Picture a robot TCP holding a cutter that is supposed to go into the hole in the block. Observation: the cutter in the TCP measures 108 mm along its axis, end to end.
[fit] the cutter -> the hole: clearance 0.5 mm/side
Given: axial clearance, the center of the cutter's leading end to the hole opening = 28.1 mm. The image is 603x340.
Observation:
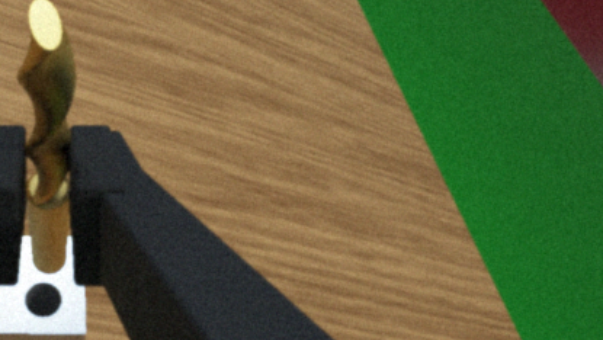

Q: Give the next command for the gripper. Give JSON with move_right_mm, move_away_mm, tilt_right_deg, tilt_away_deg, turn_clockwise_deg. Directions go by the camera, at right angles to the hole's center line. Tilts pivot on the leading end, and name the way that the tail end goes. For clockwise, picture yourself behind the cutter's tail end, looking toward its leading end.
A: {"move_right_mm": -1.9, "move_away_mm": 0.0, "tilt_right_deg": 1, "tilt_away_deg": 8, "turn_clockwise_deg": 0}
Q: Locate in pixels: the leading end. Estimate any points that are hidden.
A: (49, 258)
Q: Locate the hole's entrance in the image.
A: (43, 299)
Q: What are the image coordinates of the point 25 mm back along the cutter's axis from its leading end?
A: (48, 226)
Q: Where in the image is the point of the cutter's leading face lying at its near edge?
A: (49, 272)
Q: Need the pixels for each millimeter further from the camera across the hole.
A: 2.8
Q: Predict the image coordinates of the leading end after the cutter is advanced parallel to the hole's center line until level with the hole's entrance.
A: (49, 299)
